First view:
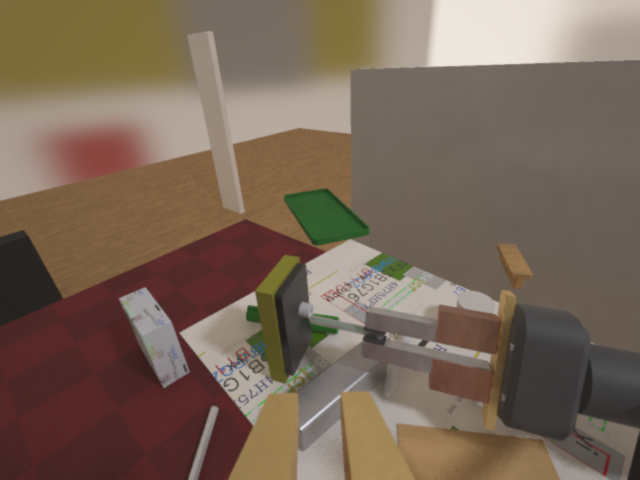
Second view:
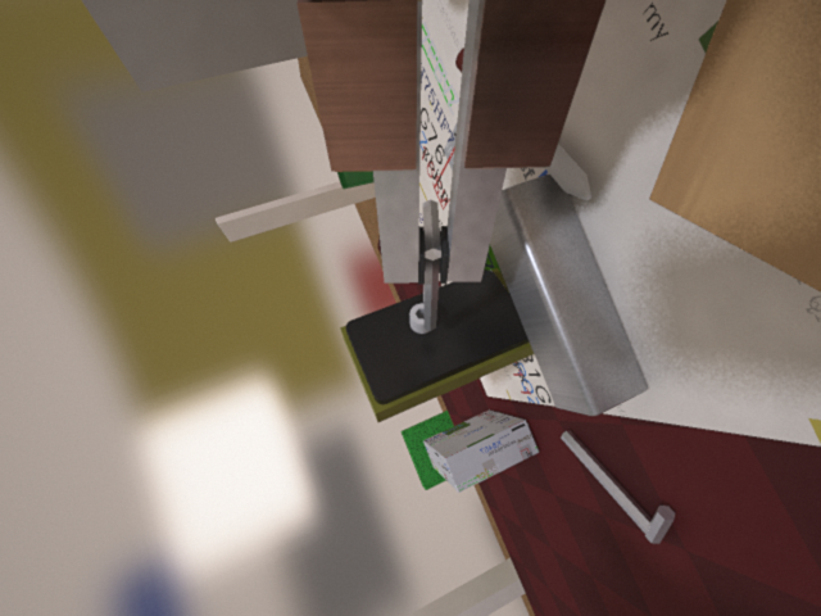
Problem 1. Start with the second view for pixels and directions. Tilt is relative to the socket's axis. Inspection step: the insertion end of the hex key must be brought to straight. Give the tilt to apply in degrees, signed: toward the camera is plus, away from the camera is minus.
3°
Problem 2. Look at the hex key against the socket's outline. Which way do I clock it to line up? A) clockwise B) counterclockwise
B
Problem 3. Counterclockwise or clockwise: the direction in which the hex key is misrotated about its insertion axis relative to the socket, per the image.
clockwise
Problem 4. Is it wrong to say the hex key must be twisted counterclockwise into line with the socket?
No
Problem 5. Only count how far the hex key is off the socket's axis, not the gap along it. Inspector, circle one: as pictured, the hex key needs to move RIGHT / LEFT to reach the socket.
Left
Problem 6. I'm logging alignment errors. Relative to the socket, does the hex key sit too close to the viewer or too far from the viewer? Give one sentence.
It sits too close to the viewer.
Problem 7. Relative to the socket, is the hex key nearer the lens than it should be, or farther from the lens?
Nearer
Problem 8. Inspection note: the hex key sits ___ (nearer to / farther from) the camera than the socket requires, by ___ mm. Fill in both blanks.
Nearer to, 8.6 mm
